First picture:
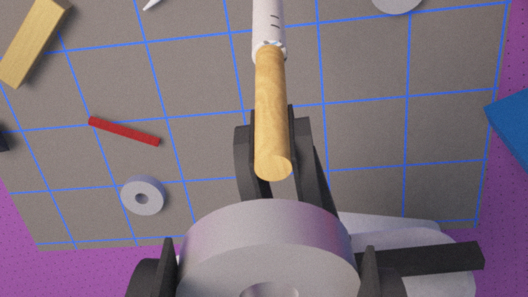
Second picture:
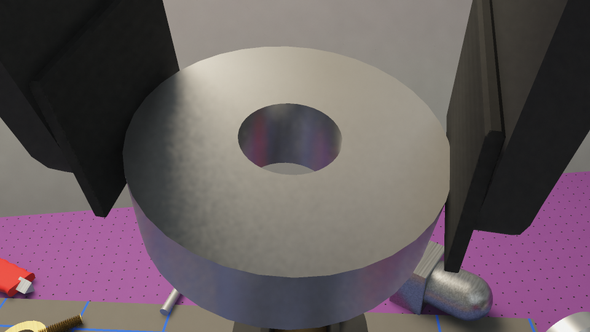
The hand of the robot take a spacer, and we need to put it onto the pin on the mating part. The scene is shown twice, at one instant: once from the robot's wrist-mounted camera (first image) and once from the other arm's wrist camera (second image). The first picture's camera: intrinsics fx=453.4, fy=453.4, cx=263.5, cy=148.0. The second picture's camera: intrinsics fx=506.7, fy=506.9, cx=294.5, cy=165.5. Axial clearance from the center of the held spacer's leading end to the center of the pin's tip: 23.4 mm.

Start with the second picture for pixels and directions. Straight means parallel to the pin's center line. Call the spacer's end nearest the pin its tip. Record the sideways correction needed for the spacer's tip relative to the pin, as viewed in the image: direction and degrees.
Right, 3°
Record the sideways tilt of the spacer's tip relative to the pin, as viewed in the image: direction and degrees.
Left, 3°
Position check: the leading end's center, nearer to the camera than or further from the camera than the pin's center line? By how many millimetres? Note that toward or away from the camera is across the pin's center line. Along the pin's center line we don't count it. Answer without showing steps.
0.6 mm nearer
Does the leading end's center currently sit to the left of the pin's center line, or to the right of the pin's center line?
Left
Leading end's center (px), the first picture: x=265, y=253
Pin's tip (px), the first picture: x=273, y=168
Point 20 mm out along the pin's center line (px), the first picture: x=275, y=236
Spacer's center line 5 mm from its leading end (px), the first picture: x=267, y=274
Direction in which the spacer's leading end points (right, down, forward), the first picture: [-0.06, -0.68, 0.73]
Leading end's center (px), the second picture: x=286, y=195
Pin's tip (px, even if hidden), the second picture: x=301, y=290
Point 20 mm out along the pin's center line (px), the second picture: x=303, y=210
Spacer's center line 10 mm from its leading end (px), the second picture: x=290, y=136
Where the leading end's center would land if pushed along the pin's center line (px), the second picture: x=287, y=293
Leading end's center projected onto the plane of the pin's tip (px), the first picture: x=264, y=171
